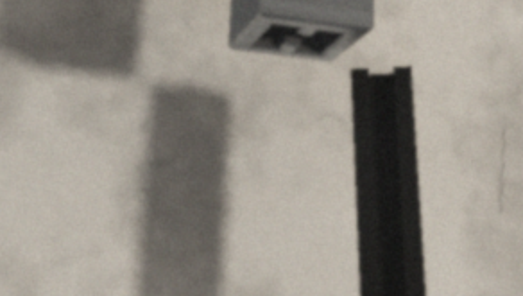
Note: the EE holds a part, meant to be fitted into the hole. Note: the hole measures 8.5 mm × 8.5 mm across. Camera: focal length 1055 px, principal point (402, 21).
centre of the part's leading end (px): (381, 77)
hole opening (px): (298, 41)
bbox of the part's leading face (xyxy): [350, 66, 411, 88]
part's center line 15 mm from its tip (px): (387, 196)
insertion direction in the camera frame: [0.00, -0.94, 0.33]
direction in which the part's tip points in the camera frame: [-0.06, -0.93, 0.38]
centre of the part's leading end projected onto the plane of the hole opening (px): (381, 73)
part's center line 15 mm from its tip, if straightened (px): (380, 198)
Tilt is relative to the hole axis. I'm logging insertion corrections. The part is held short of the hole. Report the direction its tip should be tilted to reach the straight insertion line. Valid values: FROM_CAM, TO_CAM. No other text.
TO_CAM
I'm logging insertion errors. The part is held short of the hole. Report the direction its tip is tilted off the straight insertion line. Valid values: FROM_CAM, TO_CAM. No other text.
FROM_CAM
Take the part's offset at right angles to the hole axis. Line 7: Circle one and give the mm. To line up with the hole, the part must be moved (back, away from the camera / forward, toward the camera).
Forward, toward the camera, 12 mm
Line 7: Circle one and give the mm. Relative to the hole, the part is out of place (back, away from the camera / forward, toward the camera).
Back, away from the camera, 12 mm
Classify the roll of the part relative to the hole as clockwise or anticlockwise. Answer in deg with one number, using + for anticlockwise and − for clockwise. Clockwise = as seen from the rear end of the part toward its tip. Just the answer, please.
23
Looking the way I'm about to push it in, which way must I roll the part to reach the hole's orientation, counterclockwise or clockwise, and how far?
Clockwise, 23°.
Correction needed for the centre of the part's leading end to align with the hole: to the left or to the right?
left
